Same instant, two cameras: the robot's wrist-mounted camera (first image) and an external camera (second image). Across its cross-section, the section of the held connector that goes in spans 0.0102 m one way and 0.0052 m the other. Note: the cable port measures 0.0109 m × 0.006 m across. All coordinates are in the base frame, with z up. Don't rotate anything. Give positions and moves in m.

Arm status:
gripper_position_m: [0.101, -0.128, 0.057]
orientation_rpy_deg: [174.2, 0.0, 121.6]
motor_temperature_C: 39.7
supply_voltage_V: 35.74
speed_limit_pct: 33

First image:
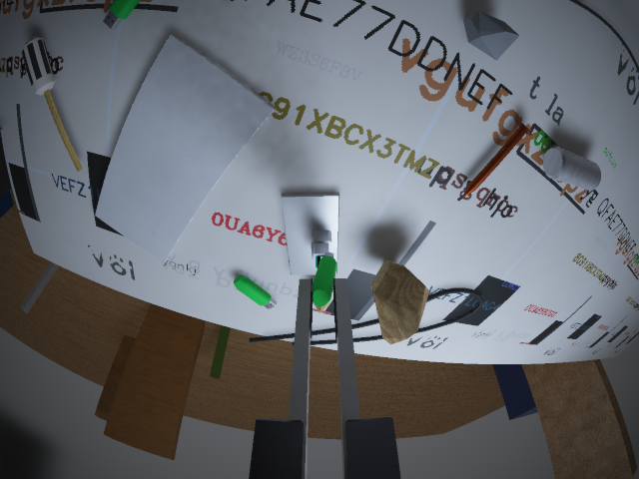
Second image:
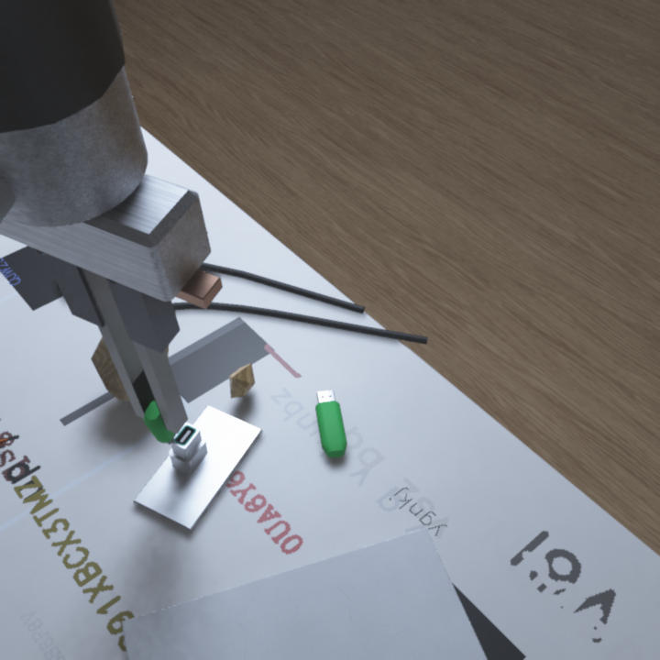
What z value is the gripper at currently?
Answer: 0.057 m
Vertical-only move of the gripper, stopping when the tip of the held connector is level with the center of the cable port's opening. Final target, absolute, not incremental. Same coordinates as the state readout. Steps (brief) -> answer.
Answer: Now at [0.101, -0.128, 0.057]
Move by [0.000, 0.000, -0.004]
x: 0.101 + 0.000 = 0.101
y: -0.128 + 0.000 = -0.128
z: 0.057 - 0.004 = 0.053
Final answer: [0.101, -0.128, 0.053]
